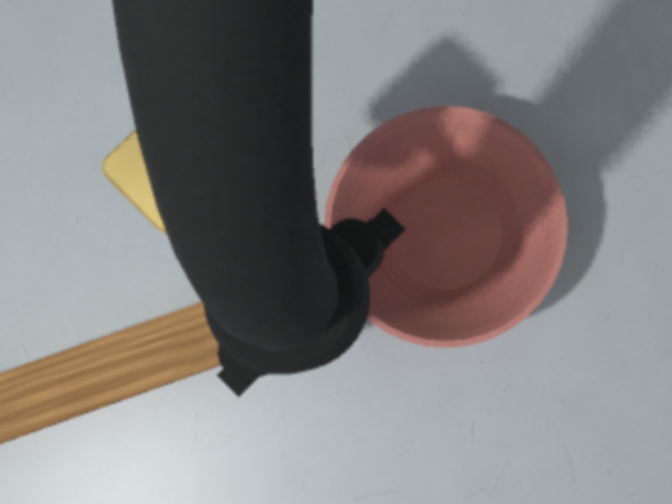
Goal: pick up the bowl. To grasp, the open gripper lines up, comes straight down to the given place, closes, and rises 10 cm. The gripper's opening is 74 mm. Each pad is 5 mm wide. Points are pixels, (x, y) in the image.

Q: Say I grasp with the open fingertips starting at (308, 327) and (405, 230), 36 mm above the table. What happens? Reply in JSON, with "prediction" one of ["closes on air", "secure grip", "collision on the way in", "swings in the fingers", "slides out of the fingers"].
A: {"prediction": "swings in the fingers"}
